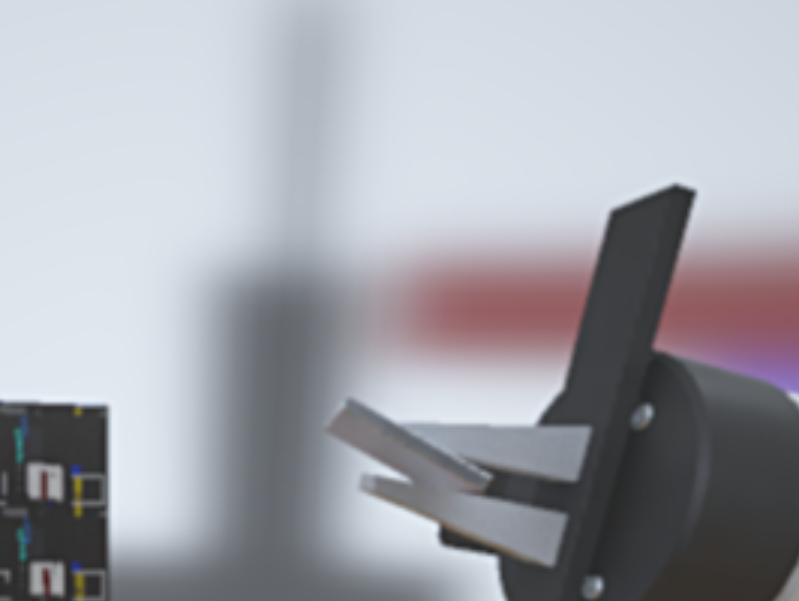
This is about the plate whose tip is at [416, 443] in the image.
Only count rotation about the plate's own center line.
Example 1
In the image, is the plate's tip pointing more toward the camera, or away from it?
toward
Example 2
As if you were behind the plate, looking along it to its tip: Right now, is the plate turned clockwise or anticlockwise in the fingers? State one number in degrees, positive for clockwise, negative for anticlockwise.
-18
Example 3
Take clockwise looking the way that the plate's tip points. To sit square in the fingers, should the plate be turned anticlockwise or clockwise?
clockwise
